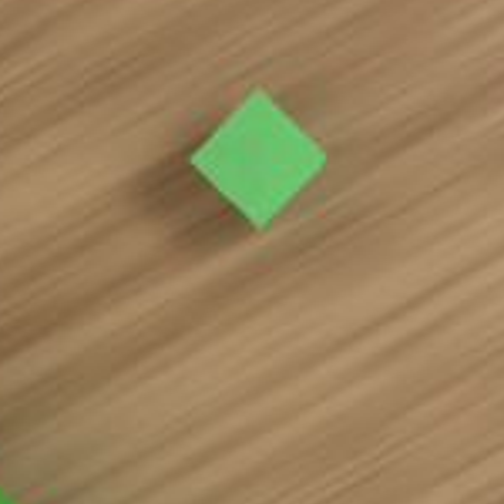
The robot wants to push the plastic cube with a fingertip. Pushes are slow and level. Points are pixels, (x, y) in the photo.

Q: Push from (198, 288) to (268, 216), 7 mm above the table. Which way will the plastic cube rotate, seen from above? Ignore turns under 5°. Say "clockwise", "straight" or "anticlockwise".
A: anticlockwise
